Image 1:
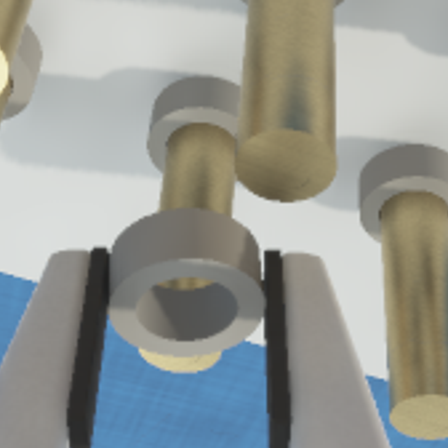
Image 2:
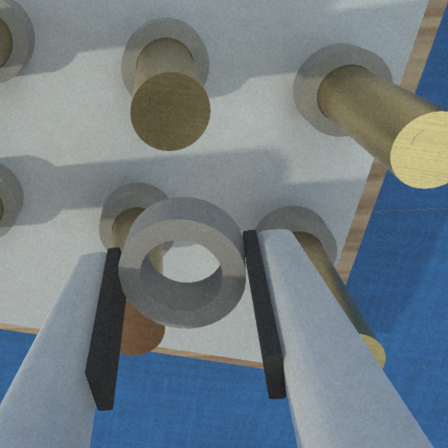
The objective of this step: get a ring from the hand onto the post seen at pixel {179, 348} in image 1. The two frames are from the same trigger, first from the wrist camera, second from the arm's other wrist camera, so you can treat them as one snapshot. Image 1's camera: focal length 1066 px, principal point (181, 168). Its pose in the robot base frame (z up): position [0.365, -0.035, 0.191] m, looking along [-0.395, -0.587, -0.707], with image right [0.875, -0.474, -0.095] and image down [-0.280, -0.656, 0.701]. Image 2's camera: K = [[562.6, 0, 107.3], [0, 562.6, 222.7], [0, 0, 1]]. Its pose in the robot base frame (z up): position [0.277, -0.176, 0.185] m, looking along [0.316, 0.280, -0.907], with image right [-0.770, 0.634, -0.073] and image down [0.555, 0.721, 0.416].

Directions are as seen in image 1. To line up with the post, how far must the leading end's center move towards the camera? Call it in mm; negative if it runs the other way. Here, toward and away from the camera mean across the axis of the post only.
-25.4
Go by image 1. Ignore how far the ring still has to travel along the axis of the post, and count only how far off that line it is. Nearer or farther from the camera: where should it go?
farther
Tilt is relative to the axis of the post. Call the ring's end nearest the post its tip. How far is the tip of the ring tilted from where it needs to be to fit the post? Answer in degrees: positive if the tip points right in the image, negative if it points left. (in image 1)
-7°
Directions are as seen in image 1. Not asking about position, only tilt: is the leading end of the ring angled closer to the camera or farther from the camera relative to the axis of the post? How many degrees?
1° farther
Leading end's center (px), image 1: (184, 258)
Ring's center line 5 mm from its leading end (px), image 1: (185, 285)
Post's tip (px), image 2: (170, 112)
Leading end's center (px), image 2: (184, 250)
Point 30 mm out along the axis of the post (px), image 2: (176, 170)
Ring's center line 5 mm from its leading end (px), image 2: (182, 263)
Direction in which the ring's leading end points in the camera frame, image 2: [0.19, -0.44, 0.88]
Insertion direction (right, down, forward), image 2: [0.07, -0.42, 0.91]
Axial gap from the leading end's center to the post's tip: 2.4 mm
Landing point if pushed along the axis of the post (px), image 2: (184, 244)
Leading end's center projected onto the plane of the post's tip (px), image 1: (186, 246)
